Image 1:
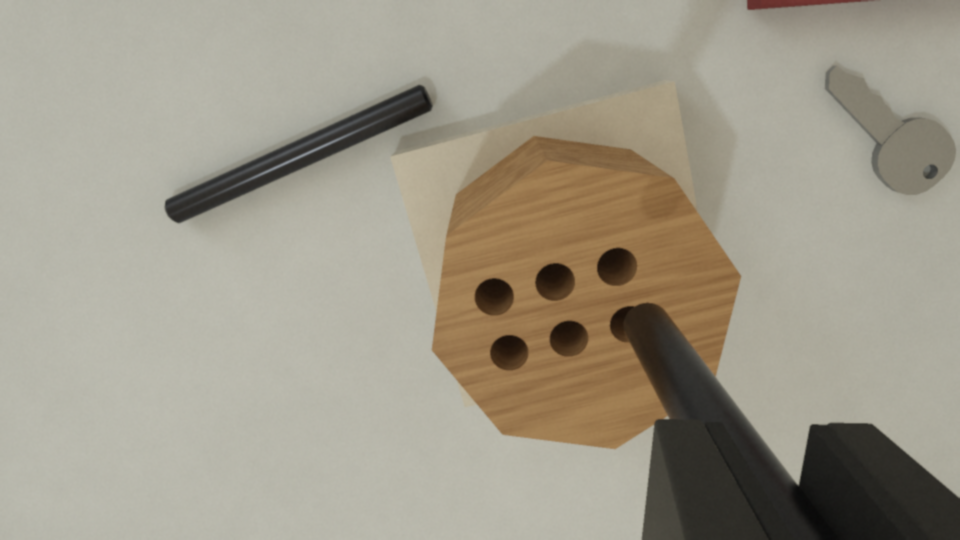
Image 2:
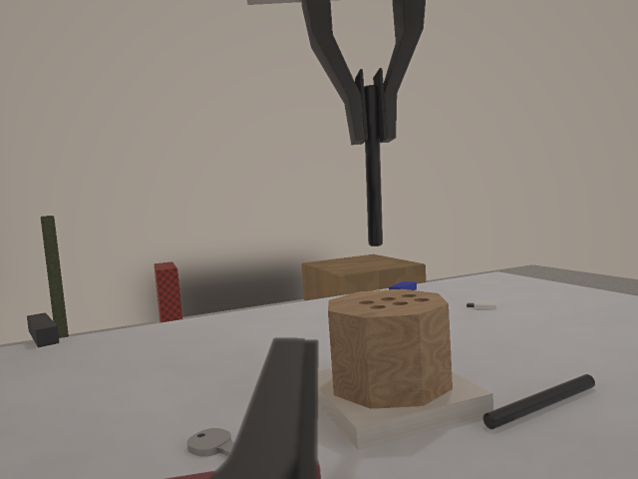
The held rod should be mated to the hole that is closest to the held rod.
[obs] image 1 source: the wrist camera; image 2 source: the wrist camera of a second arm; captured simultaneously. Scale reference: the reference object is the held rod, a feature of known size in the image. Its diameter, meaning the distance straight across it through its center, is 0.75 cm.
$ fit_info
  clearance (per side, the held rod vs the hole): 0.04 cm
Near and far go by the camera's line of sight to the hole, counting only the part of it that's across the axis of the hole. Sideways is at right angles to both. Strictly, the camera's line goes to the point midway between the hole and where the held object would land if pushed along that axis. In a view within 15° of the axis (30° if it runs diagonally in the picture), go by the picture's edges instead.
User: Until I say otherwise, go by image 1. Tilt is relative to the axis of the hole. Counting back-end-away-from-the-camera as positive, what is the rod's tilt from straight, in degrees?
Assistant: -3 degrees
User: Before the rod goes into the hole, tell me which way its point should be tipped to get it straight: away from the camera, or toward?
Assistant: Toward
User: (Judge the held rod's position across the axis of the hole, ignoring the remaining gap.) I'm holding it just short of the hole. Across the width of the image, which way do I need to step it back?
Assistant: To the right.
